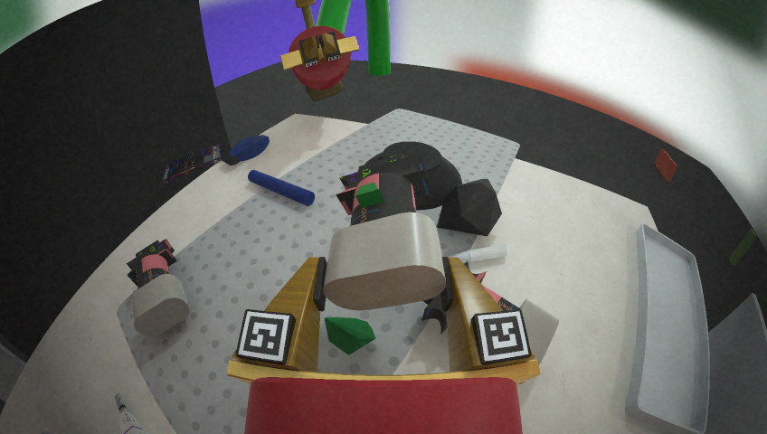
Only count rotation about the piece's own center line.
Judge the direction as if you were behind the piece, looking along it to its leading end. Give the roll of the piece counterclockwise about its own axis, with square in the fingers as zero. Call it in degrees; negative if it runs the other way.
20
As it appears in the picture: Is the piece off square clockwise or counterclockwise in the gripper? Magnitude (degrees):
counterclockwise, 20°
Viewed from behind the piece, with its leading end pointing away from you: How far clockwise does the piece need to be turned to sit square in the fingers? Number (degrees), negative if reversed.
20
